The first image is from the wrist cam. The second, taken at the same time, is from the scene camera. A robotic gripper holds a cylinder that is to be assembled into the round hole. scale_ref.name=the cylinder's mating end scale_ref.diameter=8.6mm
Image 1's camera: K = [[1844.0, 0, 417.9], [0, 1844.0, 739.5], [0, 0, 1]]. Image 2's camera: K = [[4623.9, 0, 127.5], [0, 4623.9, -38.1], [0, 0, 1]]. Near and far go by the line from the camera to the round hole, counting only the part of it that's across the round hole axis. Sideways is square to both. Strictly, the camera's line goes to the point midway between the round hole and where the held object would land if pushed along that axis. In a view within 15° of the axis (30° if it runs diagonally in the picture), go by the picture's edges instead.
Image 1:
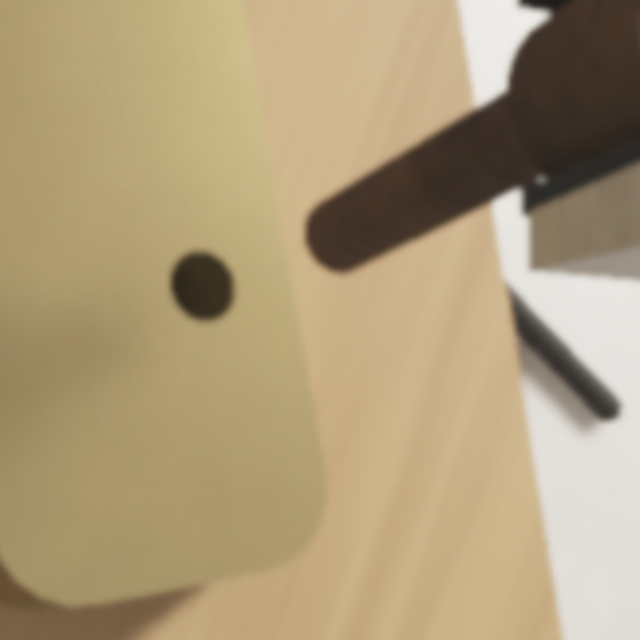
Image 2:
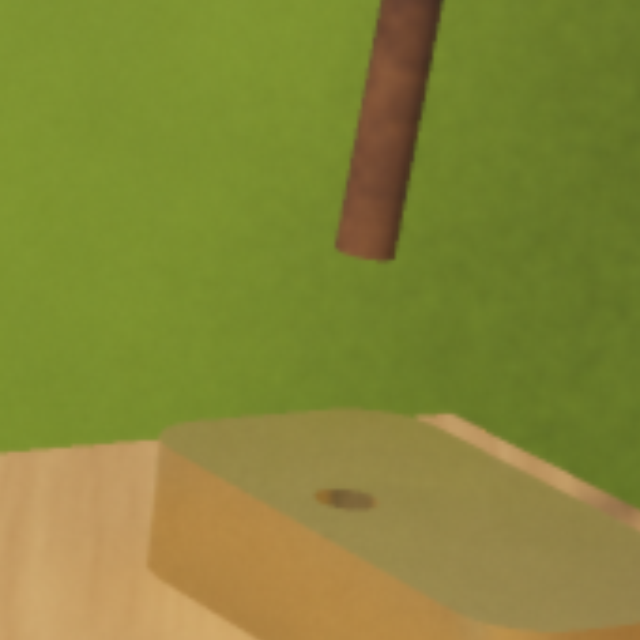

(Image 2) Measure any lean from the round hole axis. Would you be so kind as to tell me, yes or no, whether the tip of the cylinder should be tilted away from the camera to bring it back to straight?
Yes
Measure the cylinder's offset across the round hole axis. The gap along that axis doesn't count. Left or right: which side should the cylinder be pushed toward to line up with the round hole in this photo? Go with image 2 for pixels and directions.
right
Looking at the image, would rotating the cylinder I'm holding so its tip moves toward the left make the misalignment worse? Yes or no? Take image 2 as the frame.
Yes
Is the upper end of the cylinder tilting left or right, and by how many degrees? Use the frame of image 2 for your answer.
Right, 4 degrees
